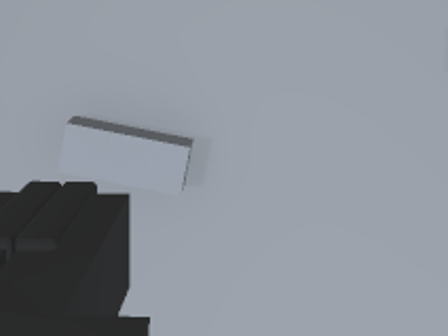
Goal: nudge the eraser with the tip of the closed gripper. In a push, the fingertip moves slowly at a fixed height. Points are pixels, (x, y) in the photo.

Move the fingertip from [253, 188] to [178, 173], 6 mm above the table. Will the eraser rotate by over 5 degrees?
No.
